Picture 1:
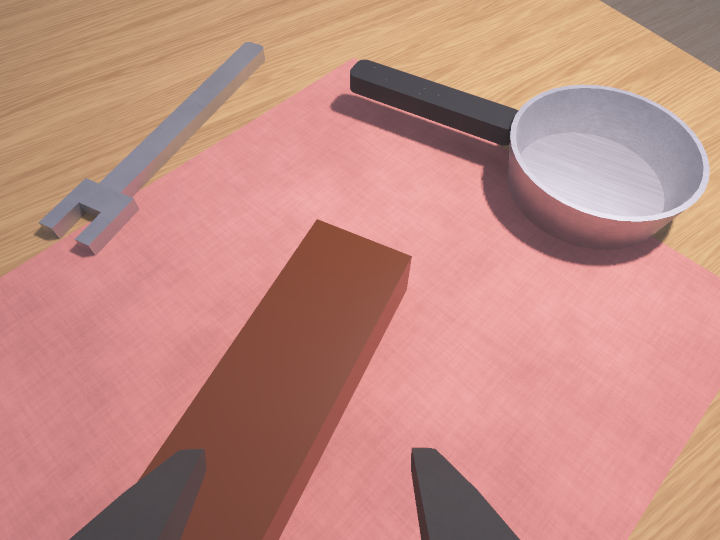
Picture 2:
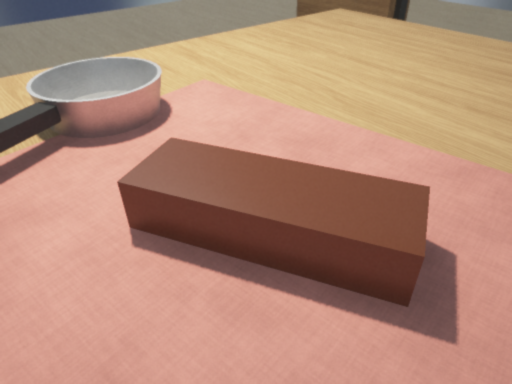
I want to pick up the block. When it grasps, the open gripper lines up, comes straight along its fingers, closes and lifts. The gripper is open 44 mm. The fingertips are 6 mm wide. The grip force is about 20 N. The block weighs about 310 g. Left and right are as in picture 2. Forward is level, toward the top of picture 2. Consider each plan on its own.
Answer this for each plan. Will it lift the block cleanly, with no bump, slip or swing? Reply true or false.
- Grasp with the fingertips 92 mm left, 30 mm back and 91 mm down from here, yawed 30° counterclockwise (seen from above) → false
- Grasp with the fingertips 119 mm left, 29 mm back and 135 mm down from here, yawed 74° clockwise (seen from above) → false
